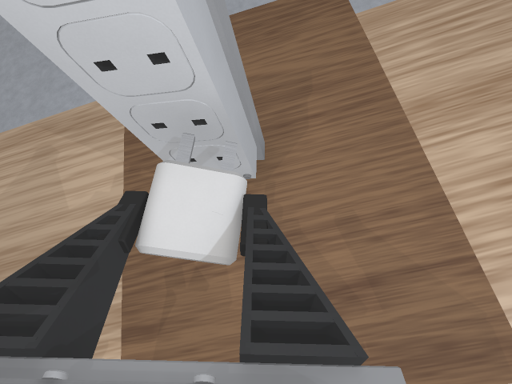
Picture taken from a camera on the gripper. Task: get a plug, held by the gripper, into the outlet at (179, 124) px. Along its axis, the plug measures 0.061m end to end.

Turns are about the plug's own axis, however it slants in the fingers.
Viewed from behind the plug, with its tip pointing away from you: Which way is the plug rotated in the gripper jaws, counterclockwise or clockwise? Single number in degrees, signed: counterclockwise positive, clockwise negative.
-9

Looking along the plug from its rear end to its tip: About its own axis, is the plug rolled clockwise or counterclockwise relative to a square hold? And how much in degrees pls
clockwise, 9°

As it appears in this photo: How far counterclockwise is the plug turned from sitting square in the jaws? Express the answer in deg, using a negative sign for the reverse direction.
-9

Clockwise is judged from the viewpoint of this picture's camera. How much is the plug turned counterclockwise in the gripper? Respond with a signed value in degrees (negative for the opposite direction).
-9
